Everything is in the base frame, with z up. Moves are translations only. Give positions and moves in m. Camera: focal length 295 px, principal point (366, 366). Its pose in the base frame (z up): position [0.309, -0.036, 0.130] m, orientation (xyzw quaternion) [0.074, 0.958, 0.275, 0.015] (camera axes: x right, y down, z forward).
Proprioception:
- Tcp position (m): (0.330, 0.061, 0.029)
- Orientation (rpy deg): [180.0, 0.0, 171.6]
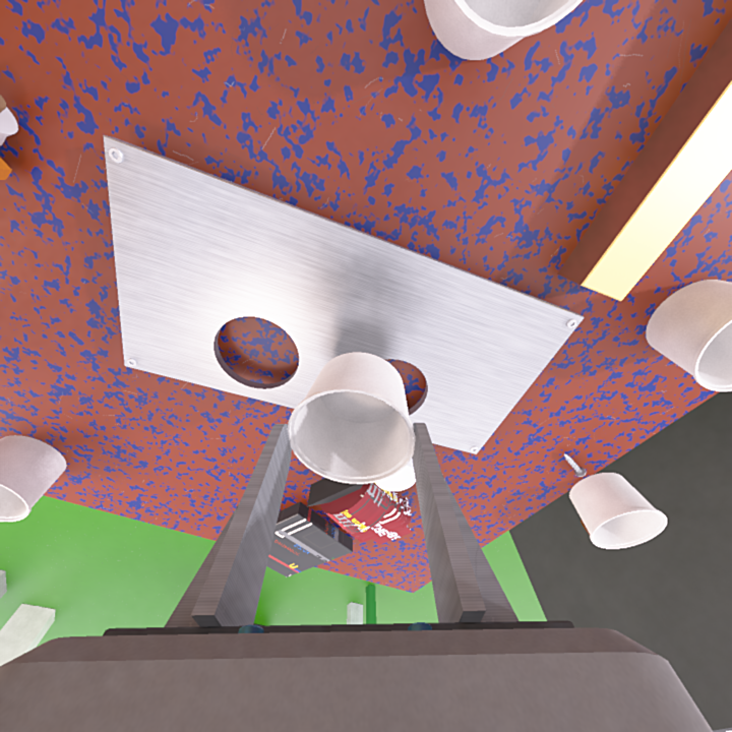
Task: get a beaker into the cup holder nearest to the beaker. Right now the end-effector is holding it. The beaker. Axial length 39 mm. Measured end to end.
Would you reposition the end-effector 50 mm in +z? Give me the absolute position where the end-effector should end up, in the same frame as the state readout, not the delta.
(0.330, 0.061, 0.079)
